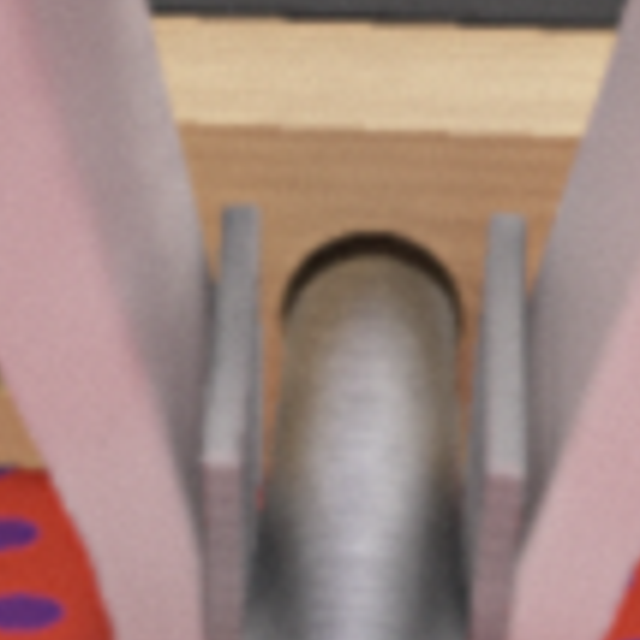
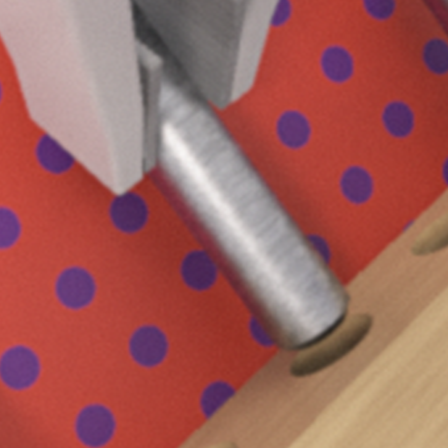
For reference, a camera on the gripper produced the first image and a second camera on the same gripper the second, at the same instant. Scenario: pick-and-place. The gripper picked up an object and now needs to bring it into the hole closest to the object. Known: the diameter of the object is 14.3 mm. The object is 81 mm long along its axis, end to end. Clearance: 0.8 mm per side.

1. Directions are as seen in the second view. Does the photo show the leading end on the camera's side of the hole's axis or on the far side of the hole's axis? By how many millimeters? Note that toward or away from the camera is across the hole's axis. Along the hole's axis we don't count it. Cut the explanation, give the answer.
0.1 mm to the camera's side
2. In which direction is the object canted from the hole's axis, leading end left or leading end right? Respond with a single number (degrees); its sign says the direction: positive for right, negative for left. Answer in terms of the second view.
-0.1
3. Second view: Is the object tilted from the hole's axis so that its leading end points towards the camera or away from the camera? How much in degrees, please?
0.3° towards
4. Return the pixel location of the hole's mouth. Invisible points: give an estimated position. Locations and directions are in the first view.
[371, 320]
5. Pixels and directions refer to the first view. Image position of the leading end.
[372, 332]
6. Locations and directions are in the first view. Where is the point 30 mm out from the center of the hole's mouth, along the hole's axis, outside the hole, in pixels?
[365, 450]
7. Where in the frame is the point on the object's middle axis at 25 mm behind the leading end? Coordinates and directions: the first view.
[366, 441]
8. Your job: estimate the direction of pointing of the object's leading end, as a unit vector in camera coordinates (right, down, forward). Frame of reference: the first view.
[0.05, -0.51, 0.86]
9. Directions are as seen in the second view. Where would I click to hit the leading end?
[319, 330]
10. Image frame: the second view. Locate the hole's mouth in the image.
[330, 344]
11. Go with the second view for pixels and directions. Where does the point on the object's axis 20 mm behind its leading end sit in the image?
[246, 231]
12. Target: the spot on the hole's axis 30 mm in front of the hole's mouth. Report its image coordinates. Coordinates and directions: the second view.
[221, 196]
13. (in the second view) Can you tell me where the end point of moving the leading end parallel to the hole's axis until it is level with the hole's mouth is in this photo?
[330, 345]
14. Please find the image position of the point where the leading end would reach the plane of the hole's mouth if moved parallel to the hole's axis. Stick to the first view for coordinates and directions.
[372, 320]
